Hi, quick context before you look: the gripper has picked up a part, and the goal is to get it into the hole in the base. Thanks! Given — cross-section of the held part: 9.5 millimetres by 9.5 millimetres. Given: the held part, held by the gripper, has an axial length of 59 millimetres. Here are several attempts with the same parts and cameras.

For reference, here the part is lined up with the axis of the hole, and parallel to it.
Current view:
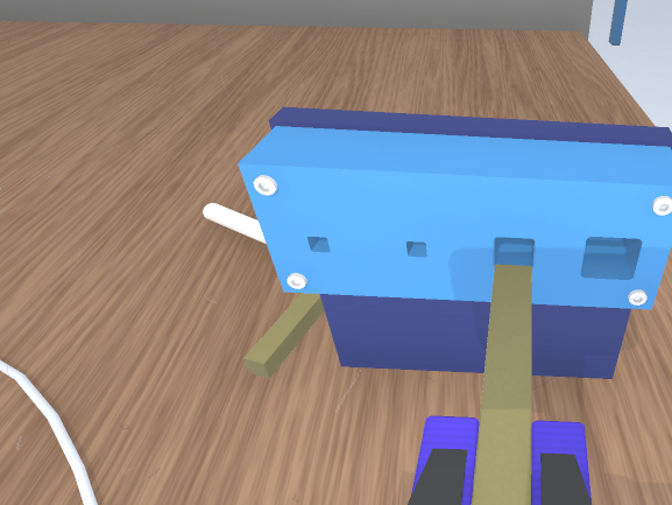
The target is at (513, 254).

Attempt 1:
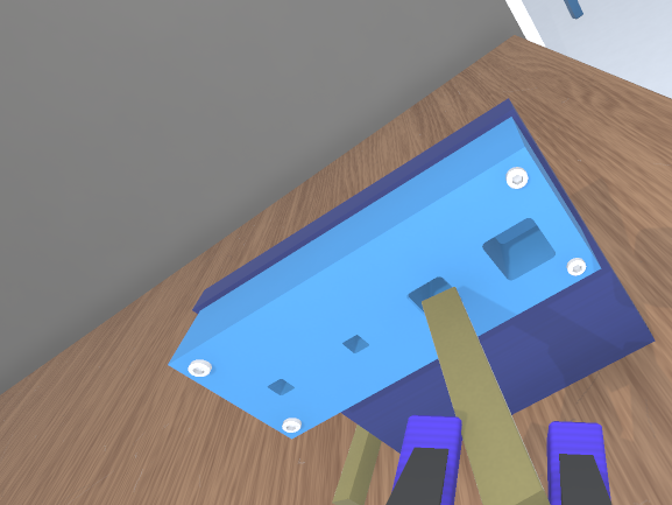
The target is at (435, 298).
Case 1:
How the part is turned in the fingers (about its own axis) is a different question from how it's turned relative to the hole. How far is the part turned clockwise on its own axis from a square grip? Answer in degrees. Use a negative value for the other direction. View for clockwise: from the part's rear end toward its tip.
-19
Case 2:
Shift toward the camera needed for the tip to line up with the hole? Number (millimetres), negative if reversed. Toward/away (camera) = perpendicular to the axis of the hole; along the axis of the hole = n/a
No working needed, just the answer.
-1.2
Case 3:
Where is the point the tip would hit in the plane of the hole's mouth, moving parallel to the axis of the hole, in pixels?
(444, 294)

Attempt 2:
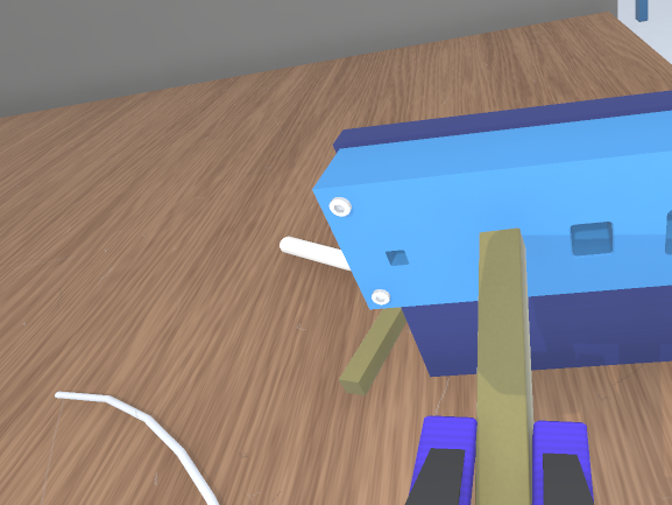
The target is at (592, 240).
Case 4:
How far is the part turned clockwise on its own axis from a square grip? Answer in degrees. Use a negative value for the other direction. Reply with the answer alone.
-12
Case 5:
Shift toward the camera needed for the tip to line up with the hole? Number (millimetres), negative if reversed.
-9.7
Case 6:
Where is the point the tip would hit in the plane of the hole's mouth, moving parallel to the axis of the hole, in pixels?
(505, 214)

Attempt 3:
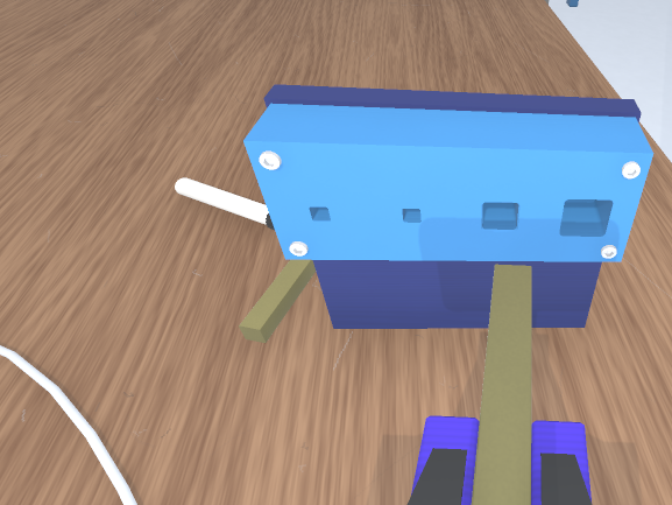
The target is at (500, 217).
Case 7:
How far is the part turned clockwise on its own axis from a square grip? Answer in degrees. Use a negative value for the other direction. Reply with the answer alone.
0
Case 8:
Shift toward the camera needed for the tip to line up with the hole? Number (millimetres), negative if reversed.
-2.8
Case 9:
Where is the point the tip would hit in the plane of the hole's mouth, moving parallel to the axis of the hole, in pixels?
(508, 209)

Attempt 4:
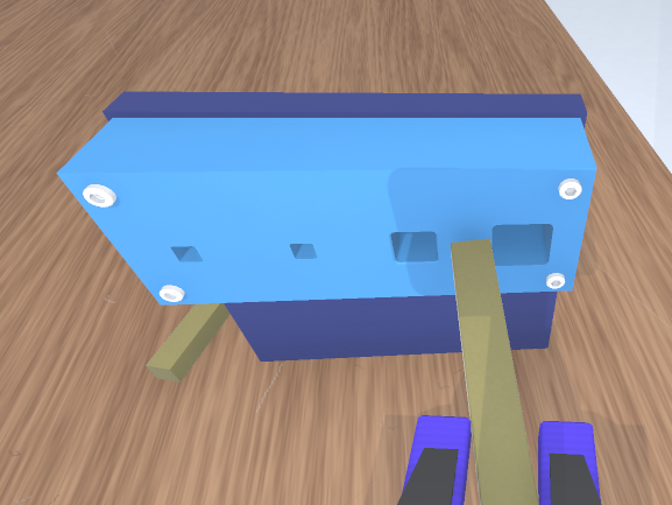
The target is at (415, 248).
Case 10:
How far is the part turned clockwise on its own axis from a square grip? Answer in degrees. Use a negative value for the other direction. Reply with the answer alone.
2
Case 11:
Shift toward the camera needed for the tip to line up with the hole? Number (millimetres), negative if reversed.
-3.5
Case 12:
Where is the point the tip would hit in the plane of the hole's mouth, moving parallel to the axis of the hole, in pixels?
(470, 241)

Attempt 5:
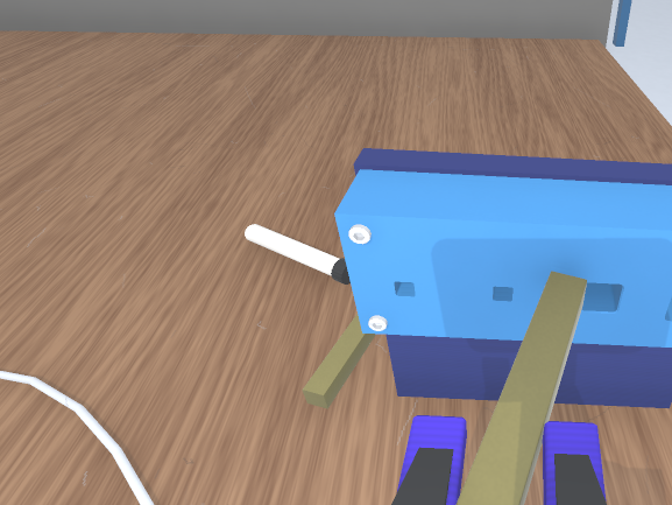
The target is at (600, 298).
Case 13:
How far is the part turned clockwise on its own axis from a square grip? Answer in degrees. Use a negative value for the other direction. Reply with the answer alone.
0
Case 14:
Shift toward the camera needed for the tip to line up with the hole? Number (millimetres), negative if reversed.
-9.2
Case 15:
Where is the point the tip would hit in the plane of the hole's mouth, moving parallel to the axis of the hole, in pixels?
(566, 277)

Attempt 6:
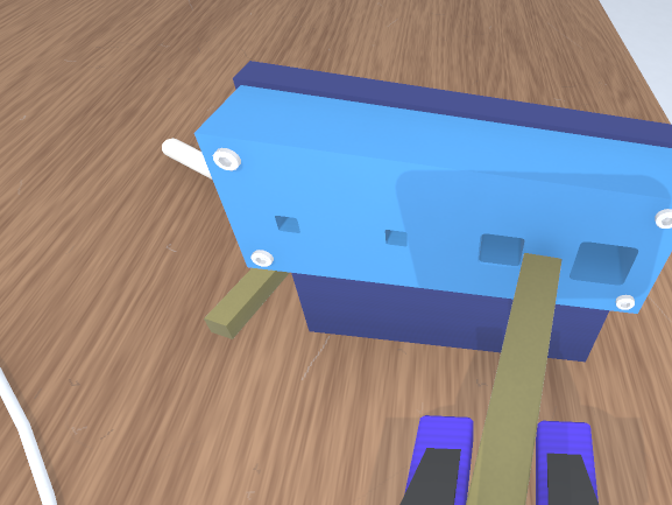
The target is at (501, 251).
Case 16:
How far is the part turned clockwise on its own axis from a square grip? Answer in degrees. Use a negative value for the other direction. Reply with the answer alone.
0
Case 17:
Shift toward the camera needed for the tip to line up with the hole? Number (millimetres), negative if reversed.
1.3
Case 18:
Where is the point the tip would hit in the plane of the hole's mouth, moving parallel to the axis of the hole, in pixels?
(541, 257)

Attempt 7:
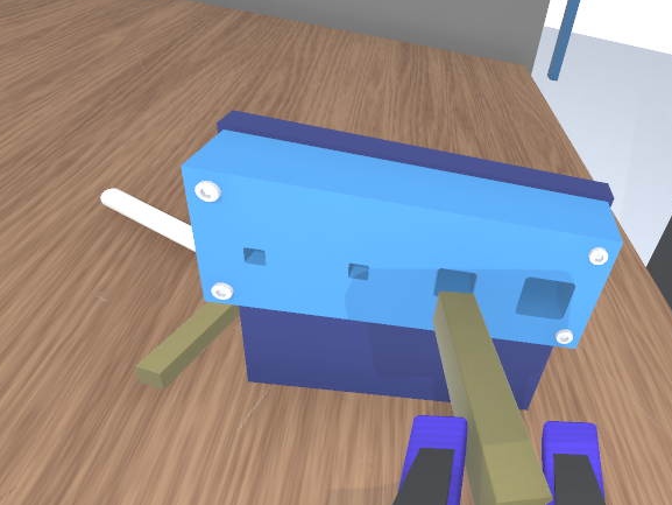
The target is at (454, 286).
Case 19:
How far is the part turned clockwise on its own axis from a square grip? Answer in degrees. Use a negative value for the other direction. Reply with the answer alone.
13
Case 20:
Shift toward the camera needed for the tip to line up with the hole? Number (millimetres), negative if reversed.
-2.4
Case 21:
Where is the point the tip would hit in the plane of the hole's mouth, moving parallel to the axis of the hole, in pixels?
(456, 279)
